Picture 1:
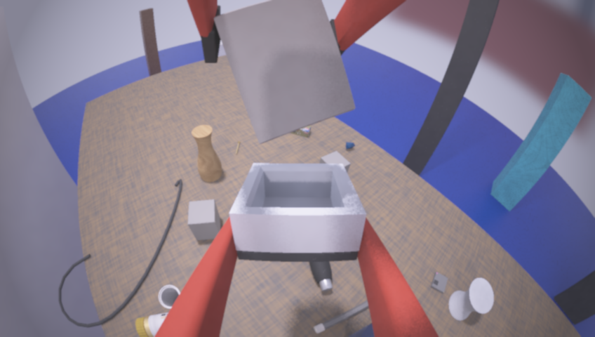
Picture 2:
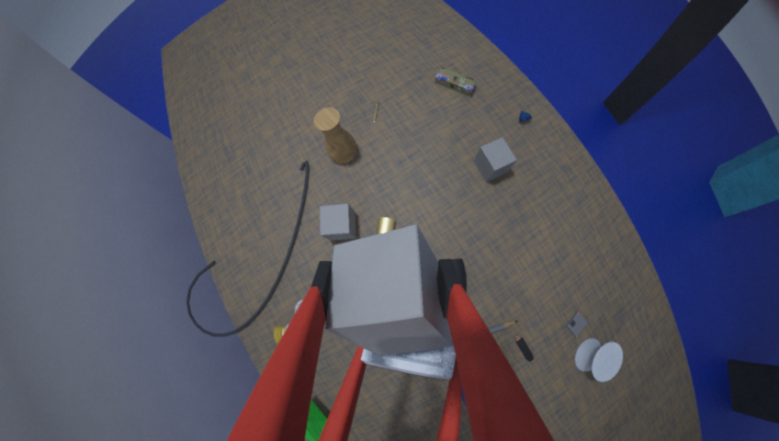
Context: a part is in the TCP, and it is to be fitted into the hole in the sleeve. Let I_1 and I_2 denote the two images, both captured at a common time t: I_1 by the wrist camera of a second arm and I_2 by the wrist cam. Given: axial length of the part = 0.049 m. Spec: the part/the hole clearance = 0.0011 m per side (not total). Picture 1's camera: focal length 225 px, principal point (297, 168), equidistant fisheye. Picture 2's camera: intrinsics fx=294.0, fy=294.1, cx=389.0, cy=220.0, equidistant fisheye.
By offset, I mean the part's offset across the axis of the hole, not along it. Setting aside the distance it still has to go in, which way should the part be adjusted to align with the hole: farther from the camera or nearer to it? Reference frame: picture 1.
Farther
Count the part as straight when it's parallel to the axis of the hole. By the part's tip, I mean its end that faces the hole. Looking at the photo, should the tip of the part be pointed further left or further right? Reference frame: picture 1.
It should be pointed further left.
